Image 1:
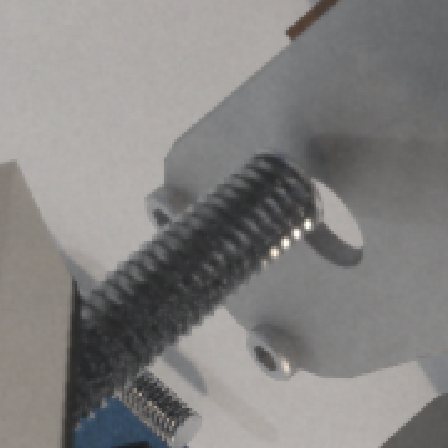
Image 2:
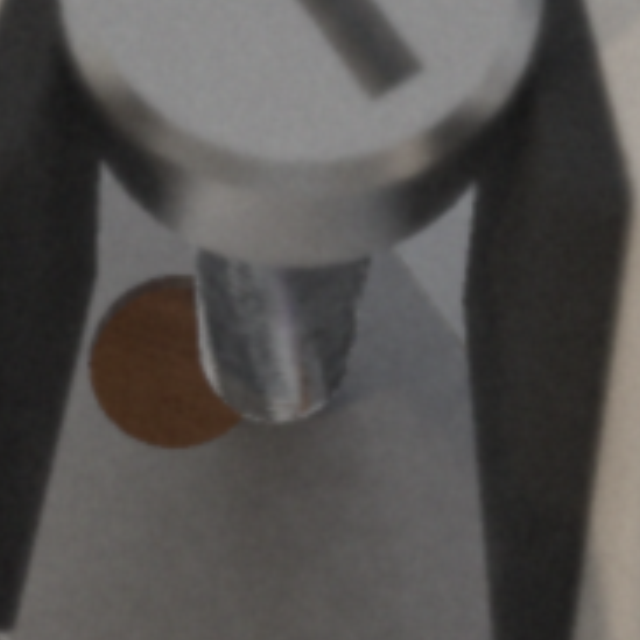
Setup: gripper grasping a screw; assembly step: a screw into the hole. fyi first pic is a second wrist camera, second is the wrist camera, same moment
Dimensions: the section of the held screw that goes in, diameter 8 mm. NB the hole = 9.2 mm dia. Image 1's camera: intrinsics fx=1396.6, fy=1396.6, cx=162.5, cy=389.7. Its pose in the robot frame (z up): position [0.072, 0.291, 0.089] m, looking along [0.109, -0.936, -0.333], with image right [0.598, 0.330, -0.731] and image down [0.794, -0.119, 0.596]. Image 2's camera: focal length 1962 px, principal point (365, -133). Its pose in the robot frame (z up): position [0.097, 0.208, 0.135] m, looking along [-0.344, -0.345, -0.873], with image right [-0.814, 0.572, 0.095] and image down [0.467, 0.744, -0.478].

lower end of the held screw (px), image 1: (290, 185)
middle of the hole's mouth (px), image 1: (323, 222)
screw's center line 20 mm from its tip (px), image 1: (110, 335)
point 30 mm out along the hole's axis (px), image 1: (53, 438)
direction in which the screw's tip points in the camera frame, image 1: [0.72, -0.62, 0.31]
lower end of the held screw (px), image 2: (275, 348)
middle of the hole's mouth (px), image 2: (176, 359)
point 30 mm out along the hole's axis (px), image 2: (185, 163)
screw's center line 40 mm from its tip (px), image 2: (297, 37)
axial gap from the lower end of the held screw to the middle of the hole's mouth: 2 mm
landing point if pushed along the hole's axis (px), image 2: (273, 358)
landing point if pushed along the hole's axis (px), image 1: (307, 172)

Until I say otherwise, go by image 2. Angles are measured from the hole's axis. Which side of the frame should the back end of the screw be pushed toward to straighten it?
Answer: Right

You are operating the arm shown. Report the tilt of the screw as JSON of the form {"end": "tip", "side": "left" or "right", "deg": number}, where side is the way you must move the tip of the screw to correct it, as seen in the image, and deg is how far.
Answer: {"end": "tip", "side": "left", "deg": 2}

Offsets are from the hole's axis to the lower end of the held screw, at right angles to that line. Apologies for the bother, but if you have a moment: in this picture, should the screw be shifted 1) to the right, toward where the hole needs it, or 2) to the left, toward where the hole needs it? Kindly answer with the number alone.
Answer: 2

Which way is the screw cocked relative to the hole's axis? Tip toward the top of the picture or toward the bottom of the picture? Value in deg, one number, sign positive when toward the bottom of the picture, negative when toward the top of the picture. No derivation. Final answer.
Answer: 0

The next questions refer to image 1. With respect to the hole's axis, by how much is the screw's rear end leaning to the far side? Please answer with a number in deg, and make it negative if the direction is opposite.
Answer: 1

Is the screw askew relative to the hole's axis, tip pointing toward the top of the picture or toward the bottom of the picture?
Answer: up

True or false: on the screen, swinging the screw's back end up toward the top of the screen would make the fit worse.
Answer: False
